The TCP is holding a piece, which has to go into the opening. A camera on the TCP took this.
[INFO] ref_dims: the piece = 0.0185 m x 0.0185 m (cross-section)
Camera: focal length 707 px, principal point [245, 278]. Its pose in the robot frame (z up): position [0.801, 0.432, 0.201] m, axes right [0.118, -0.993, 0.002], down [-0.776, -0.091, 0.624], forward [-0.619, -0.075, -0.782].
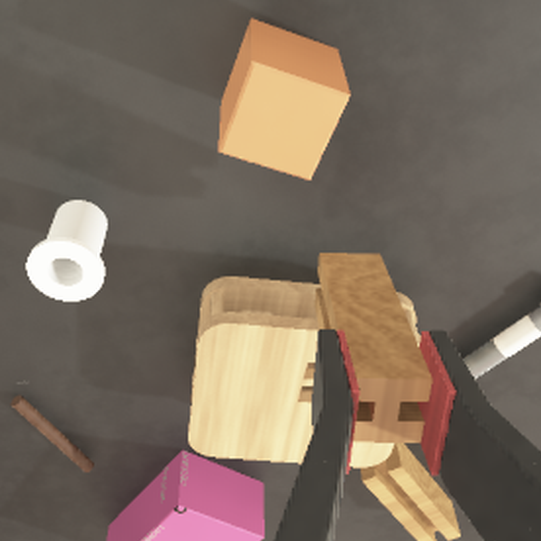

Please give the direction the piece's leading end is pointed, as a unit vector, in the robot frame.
[-0.18, -0.01, -0.98]

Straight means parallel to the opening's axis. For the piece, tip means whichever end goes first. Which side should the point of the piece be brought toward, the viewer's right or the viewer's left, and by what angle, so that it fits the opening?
The viewer's right, 2.8°

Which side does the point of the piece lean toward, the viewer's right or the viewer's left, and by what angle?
The viewer's left, 2.8°

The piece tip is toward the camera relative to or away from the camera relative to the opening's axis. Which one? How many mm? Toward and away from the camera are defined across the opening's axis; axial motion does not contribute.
Toward, 51.8 mm

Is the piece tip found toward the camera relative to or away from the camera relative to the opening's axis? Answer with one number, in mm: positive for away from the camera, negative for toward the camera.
-51.8
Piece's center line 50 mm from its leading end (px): [376, 377]

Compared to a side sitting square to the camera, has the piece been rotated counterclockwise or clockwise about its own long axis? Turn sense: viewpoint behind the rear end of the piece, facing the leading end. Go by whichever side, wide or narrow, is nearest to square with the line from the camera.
Clockwise
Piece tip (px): [346, 280]

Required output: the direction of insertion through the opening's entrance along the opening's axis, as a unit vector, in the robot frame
[0.00, 0.00, -1.00]

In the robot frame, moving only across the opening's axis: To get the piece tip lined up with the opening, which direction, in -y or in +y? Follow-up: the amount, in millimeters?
-y, 5.9 mm

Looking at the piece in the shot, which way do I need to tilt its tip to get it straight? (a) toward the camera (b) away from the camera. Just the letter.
a

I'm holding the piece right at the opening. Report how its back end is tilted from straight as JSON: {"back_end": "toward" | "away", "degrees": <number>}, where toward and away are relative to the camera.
{"back_end": "toward", "degrees": 9.9}
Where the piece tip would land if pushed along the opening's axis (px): [344, 269]
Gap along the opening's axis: 5.4 mm

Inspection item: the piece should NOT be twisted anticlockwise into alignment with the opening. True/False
True

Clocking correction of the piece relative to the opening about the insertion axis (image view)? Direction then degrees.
CW 5.0 deg
